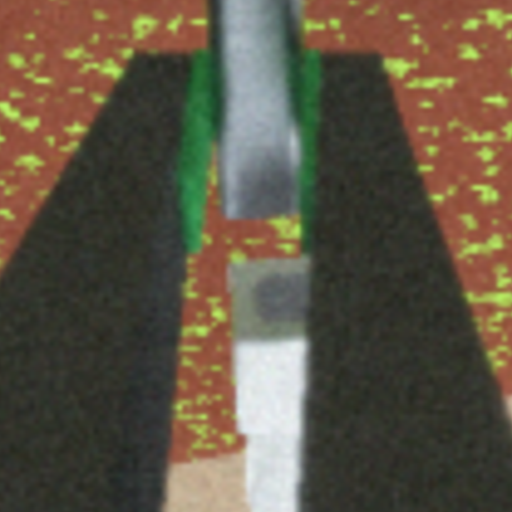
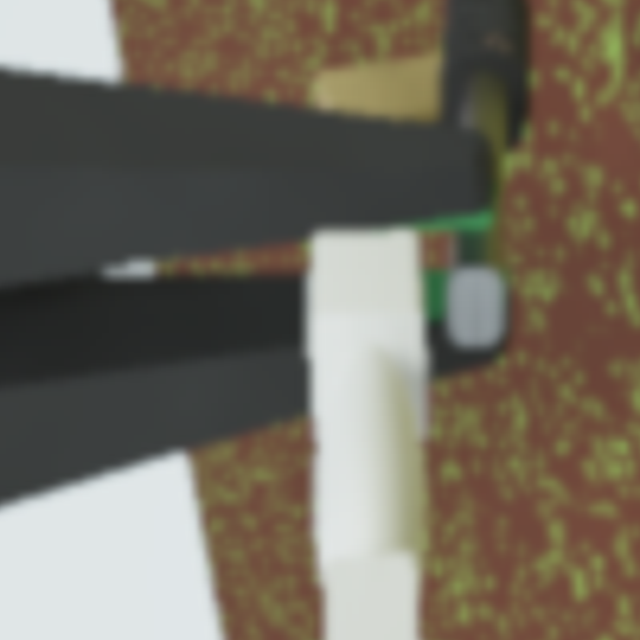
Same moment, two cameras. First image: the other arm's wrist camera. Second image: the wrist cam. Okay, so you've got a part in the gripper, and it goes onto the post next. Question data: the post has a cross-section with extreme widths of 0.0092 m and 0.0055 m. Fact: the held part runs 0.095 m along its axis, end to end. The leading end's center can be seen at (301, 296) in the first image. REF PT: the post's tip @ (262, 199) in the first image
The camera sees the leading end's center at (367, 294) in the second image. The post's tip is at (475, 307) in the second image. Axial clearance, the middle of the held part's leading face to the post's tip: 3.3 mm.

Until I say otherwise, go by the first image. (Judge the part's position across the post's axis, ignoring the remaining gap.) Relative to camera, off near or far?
Near
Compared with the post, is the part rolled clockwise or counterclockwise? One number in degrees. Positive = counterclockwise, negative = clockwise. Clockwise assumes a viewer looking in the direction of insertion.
1
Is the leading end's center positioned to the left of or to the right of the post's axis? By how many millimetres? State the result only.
right, 3.7 mm
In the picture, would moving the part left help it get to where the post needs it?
Yes
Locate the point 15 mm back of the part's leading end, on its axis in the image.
(301, 376)
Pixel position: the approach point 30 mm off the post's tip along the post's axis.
(269, 371)
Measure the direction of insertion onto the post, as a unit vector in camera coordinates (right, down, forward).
[0.00, -0.77, -0.64]
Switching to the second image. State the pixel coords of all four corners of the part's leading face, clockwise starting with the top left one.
(312, 233), (418, 229), (421, 353), (319, 356)
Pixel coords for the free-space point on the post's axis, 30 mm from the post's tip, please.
(469, 458)
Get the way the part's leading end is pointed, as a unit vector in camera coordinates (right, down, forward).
[-0.06, -0.58, 0.82]
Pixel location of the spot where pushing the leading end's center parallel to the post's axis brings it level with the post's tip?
(369, 279)
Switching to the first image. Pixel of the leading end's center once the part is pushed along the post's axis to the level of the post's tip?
(301, 276)
